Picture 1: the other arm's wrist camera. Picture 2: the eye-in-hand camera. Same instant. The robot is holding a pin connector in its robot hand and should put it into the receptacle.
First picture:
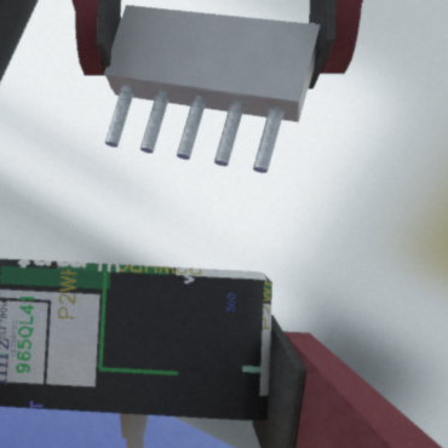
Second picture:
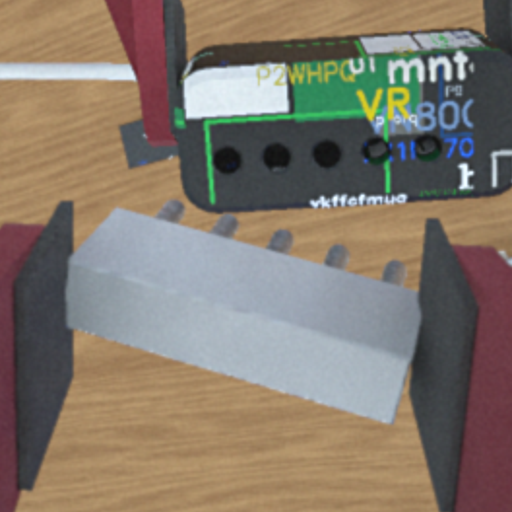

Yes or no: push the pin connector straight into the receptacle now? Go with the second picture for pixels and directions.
No. Tilt the pin connector's rear end 13 degrees to the right and 3 degrees toward the viewer, pivoting on its leading end. Twist it 15 degrees anticlockwise, as seen from its rear end. Move the pin connector 8 mm to the right and 5 mm toward the viewer. Then guide it straight in.
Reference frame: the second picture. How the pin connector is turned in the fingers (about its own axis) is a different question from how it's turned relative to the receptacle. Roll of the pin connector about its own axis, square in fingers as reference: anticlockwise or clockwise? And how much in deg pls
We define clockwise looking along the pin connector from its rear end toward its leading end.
Clockwise, 8 degrees
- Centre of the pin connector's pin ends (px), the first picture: (183, 157)
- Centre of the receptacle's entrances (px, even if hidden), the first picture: (141, 273)
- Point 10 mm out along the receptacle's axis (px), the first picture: (143, 223)
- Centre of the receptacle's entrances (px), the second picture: (327, 155)
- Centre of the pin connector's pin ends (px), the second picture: (283, 239)
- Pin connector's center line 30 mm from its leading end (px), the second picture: (228, 342)
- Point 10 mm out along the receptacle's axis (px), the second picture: (330, 172)
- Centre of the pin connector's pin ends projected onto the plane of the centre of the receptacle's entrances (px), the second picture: (281, 189)
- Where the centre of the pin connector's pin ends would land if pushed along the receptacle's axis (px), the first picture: (177, 277)
